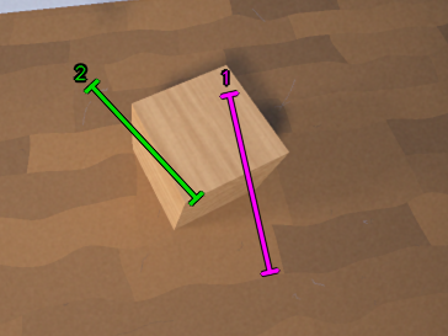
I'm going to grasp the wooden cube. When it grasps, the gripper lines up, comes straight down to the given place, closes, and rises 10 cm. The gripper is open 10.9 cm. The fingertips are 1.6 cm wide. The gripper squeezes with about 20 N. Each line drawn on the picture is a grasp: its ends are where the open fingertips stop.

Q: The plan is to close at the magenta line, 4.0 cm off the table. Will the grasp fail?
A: Yes
